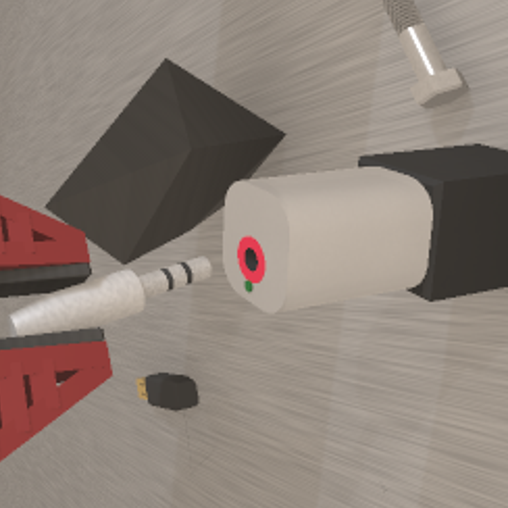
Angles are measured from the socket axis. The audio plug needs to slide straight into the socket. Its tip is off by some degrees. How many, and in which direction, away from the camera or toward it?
3 degrees, away from the camera.
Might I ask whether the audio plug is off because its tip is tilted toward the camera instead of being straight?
No
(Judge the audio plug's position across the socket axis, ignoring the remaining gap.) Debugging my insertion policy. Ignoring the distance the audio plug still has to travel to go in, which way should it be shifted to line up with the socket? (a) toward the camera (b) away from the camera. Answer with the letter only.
b
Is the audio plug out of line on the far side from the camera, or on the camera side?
On the camera side, 3.3 mm.
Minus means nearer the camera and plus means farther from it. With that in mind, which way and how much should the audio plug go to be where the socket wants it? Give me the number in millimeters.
+3.3 mm
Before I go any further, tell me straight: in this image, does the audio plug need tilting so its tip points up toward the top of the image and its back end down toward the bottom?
No
